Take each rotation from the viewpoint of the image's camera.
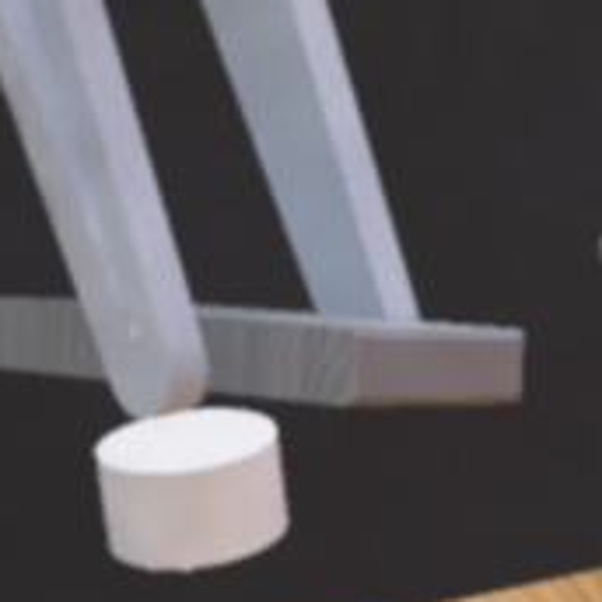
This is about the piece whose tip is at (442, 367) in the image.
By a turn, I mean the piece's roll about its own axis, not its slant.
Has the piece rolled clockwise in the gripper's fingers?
Yes
